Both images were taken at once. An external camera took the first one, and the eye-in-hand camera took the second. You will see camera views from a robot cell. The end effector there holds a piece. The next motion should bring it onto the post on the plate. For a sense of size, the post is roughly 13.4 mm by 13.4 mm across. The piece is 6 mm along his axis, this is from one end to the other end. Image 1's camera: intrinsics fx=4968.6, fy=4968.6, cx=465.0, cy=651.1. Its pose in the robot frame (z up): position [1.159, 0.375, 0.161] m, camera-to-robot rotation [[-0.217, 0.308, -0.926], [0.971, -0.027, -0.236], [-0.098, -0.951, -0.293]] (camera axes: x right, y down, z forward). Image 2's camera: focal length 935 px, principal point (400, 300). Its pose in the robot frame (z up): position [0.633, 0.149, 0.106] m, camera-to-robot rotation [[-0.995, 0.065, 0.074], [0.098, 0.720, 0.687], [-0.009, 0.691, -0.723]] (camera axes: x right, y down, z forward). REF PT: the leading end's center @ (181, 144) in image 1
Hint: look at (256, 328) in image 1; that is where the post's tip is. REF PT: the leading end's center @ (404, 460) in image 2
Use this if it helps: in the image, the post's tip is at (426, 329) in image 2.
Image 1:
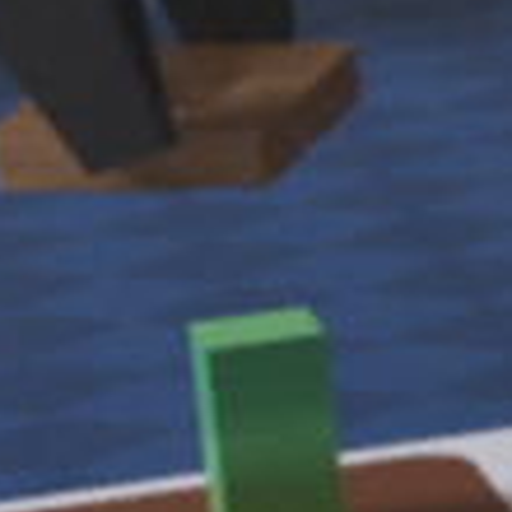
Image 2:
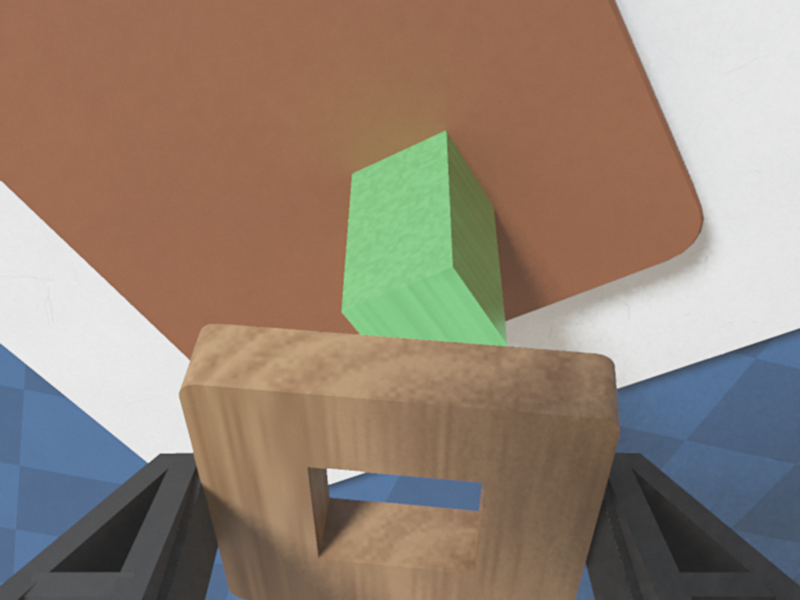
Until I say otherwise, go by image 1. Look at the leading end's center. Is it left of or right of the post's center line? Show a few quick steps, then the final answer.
Leading end at (181, 144), post at (256, 328)
Gap along the axis ≈ 21.6 mm
Pushed straight on, it lands at (203, 334)
Its miss has a component of 52.9 px left
Scale that way ≈ 8.96 px/mm
Offset = 52.9 / 8.96 = 5.9 mm
Final answer: left
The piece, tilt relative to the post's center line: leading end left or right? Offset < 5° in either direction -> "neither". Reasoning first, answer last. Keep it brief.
Leading end at (181, 144)
10 mm back along its center line: (169, 57)
If it were straight, that would be at (170, 54)
The difference has a component of 1.9 px left
At about 9.13 px/mm, that's 1.9 / 9.13 = 0.2 mm
Its back end leans asin(0.2 / 10) = 1° that way, so its leading end points right
Final answer: neither
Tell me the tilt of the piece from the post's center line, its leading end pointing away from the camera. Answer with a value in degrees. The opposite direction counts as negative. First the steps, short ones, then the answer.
If it were straight, the piece would be seen about 79° from end-on
It's seen about 73° from end-on
Its back end leans 79 - 73 = 6° towards the camera, so its leading end points away from the camera
Final answer: 6
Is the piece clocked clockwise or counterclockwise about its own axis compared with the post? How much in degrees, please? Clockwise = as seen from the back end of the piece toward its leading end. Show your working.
Across its leading end, its midline runs from (46, 146) to (318, 142)
Matched to the post, that would run from (37, 168) to (324, 120)
So it's rolled about 29° clockwise
Final answer: 29° clockwise
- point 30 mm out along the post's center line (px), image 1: (226, 63)
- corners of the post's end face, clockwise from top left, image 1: (188, 324), (305, 307), (325, 332), (205, 349)
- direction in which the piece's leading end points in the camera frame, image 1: [0.11, 0.92, 0.39]
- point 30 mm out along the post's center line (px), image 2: (429, 577)
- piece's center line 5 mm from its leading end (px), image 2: (398, 508)
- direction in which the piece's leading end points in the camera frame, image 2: [0.11, -0.70, 0.71]
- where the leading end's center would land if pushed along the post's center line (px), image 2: (405, 292)
